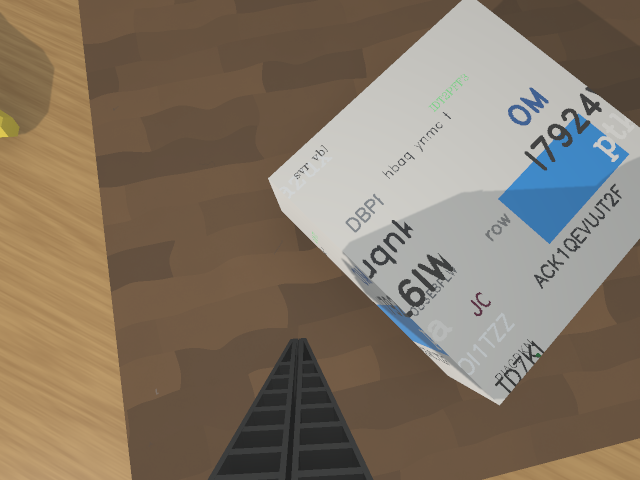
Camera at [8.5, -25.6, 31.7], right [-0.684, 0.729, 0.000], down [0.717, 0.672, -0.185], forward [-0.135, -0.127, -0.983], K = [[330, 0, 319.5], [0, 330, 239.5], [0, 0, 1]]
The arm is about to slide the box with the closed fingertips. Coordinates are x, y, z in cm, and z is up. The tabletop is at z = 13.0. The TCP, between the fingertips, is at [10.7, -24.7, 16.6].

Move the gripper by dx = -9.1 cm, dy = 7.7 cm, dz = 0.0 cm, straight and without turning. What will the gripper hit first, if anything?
The box

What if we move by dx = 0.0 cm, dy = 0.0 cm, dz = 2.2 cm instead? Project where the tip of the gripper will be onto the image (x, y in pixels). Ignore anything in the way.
[296, 363]

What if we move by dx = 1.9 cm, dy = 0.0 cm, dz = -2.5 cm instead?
[276, 375]

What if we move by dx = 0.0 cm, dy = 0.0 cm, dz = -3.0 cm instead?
[303, 345]

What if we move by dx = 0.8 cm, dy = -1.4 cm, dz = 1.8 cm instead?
[255, 350]
